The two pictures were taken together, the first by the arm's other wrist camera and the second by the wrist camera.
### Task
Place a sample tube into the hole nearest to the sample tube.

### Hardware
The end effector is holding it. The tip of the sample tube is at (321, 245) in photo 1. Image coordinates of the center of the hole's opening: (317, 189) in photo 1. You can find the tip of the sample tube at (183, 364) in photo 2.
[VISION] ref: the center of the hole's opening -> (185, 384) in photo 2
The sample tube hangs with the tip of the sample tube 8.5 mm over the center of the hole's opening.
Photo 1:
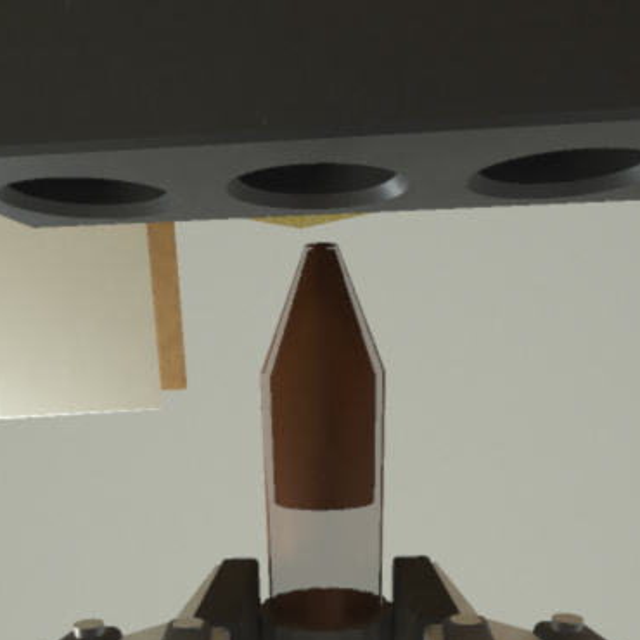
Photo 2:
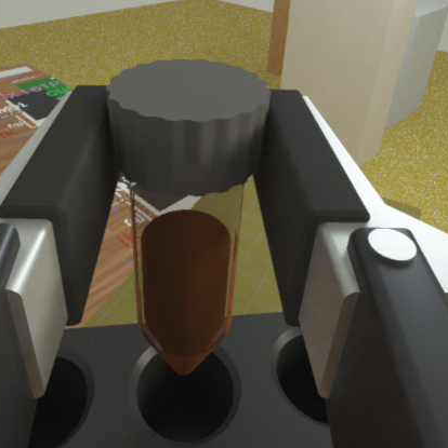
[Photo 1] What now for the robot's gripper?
It's lined up and straight, so slide it straight in.
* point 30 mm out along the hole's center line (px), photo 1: (319, 375)
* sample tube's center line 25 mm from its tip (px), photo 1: (323, 395)
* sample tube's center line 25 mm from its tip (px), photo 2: (184, 300)
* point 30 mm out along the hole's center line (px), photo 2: (187, 310)
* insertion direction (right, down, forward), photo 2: [-0.03, 0.88, 0.47]
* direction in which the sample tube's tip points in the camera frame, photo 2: [-0.03, 0.88, 0.47]
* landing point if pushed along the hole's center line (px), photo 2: (183, 383)
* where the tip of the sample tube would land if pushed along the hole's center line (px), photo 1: (320, 189)

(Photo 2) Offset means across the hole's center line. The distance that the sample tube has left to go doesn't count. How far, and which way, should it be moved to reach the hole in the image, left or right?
1 mm right
